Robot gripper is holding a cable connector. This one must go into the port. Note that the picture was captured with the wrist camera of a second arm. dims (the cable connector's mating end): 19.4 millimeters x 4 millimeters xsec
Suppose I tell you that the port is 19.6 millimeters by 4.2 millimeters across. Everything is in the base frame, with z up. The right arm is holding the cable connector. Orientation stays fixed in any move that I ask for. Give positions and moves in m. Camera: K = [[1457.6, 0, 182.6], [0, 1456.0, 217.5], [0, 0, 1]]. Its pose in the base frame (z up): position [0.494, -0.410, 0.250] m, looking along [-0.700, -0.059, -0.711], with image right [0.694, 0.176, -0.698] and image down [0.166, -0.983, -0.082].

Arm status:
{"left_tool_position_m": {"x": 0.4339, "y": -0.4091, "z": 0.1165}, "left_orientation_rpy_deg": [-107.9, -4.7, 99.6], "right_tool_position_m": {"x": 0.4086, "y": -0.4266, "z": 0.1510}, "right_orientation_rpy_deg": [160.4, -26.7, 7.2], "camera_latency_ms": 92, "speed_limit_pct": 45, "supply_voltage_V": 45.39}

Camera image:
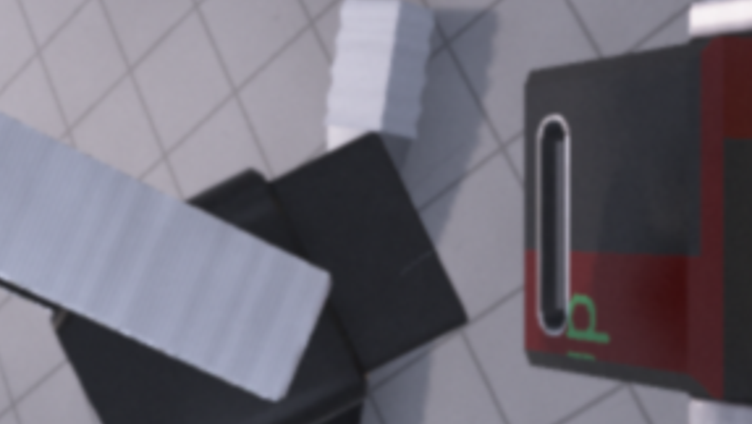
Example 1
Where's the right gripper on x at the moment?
0.4086
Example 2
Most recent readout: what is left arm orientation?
[-107.9, -4.7, 99.6]
